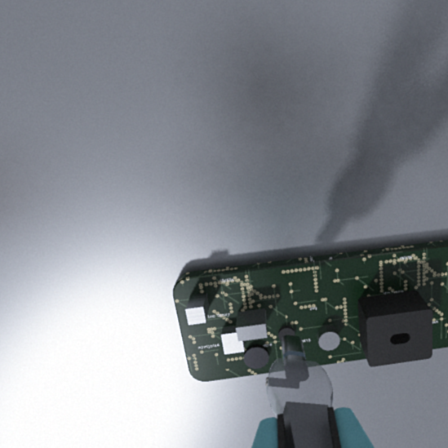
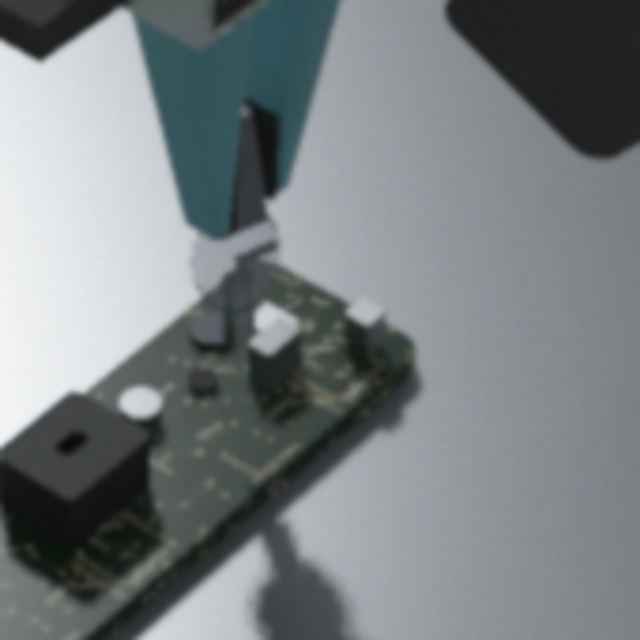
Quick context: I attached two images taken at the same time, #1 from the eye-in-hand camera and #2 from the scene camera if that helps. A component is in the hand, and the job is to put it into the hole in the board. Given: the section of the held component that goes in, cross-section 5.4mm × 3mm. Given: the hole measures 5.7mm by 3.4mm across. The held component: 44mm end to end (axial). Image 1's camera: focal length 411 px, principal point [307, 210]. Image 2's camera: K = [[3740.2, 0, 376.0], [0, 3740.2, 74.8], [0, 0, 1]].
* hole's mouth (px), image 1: [400, 338]
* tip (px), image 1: [291, 340]
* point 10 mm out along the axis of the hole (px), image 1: [412, 362]
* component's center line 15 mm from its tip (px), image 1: [298, 382]
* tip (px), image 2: [239, 337]
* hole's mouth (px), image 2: [72, 442]
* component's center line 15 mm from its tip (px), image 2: [236, 264]
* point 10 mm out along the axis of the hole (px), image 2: [70, 394]
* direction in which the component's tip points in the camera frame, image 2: [0.01, 0.77, 0.63]
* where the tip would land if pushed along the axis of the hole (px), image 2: [239, 361]
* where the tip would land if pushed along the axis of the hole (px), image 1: [290, 329]
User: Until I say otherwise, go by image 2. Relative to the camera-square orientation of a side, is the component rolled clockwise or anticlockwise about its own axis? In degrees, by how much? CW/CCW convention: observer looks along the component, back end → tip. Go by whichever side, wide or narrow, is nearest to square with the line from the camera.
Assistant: Unclear from this view: somewhere between 26° anticlockwise and 61° anticlockwise. A closer look or another angle would help.
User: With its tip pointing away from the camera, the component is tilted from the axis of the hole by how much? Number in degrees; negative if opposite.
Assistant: 0
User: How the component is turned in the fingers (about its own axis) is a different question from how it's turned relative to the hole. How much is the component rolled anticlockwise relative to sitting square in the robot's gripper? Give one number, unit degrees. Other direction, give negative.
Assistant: -18
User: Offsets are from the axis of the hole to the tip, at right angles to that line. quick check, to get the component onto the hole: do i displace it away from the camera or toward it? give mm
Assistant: toward the camera, 17.3 mm
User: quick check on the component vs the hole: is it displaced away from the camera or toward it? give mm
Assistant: away from the camera, 17.3 mm
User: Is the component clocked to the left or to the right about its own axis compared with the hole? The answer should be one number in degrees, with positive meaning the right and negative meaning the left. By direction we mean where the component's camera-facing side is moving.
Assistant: -18
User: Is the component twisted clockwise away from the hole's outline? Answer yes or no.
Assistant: Yes
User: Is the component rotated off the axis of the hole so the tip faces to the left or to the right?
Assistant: right
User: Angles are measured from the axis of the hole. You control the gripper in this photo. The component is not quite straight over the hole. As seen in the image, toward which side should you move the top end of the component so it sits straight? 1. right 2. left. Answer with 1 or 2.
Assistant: 1
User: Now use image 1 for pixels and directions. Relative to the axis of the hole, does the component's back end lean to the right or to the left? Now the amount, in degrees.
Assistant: 2° right
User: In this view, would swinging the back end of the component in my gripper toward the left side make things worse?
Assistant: No
